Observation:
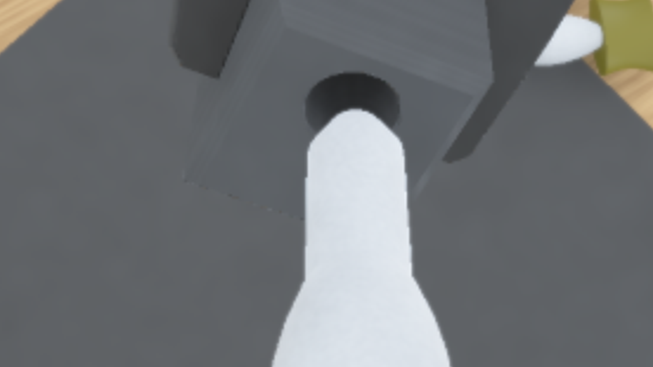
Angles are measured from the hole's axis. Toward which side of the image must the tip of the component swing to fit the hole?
Right

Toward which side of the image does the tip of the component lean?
Left

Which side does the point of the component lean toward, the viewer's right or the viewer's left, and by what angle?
The viewer's left, 2°

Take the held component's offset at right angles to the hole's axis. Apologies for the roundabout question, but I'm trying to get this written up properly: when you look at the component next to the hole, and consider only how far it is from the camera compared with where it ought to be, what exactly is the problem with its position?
It's too close to the camera
